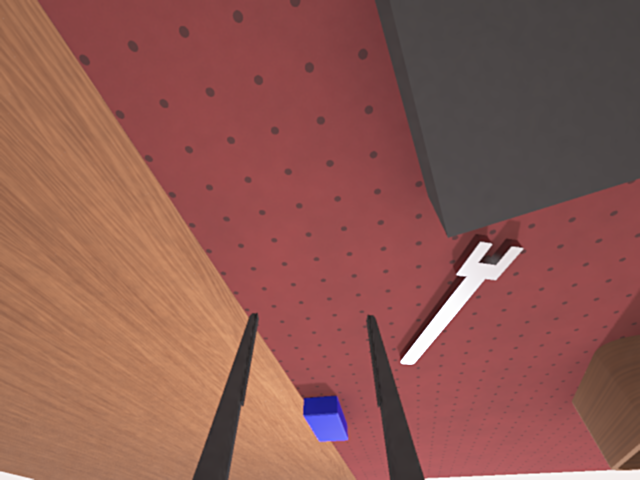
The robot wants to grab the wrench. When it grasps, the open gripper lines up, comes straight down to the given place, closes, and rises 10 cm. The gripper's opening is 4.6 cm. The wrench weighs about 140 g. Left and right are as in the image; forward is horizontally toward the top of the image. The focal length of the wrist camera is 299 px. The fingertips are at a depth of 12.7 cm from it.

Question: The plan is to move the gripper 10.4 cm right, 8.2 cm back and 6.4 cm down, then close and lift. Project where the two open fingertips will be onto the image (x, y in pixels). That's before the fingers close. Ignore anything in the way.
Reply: (421, 305) and (480, 306)

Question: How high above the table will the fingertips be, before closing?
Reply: 0.4 cm

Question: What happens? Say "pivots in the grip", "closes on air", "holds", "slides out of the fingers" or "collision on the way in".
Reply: holds
